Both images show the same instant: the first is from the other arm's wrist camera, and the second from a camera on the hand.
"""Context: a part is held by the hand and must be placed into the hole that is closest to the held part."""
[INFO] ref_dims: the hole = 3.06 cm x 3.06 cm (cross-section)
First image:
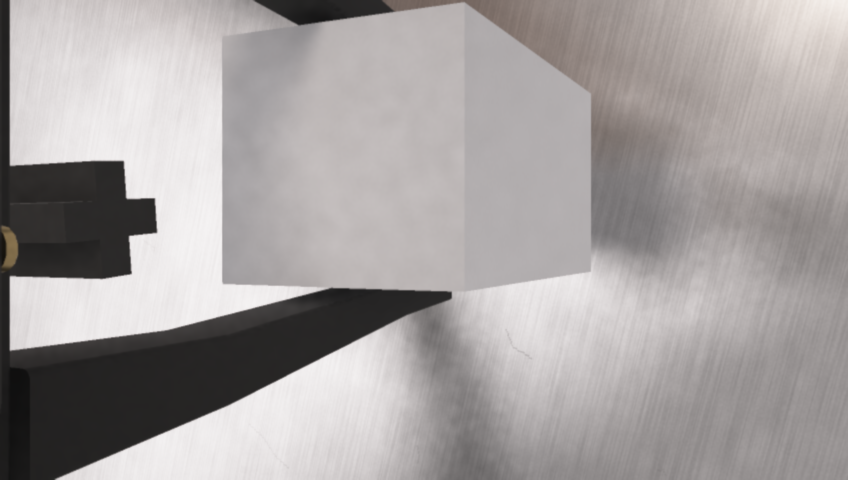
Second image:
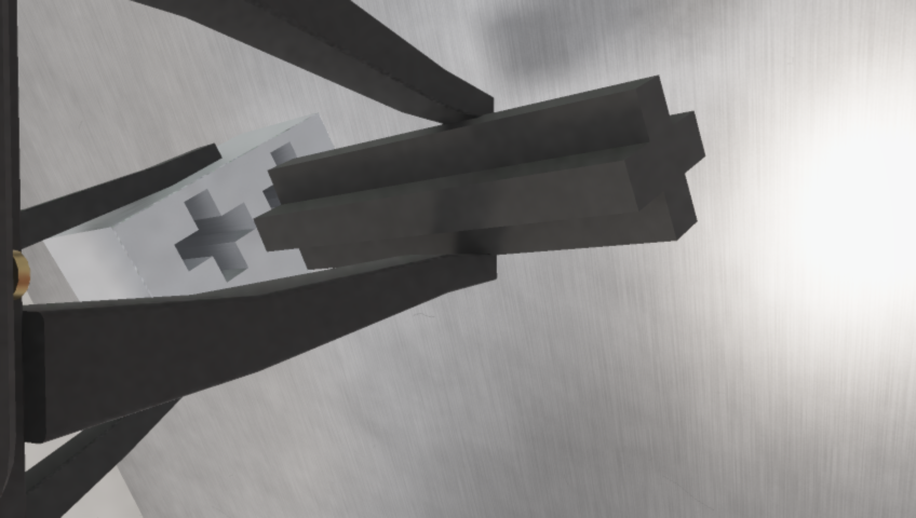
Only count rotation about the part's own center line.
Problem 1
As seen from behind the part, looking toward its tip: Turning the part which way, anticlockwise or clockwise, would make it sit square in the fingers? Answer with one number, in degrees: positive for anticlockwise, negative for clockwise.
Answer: -24

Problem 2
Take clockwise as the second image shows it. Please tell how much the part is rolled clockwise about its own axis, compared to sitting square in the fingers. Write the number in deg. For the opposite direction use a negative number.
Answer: -24

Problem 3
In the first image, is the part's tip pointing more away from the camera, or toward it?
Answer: toward
